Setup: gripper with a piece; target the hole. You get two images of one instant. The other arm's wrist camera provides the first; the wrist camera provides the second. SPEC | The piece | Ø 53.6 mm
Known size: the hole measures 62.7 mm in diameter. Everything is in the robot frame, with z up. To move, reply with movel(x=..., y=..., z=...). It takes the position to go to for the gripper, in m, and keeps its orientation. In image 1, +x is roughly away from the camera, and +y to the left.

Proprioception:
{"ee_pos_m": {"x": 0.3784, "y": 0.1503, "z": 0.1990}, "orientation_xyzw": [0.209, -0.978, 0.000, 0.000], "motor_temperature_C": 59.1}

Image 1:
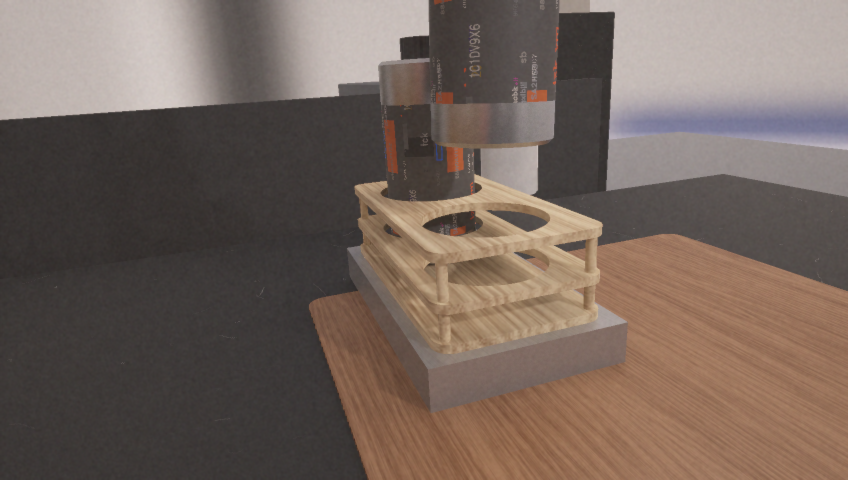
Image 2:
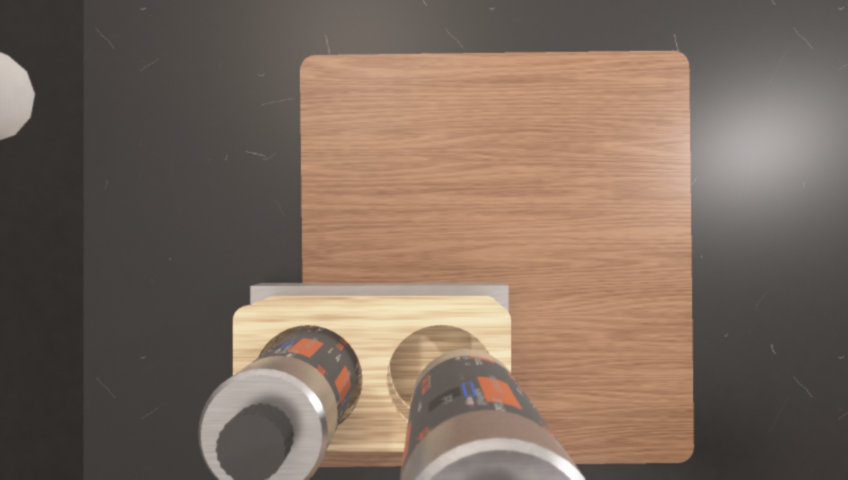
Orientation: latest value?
[0.209, -0.978, 0.000, 0.000]
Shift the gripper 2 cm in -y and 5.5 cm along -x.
movel(x=0.3234, y=0.1303, z=0.1990)
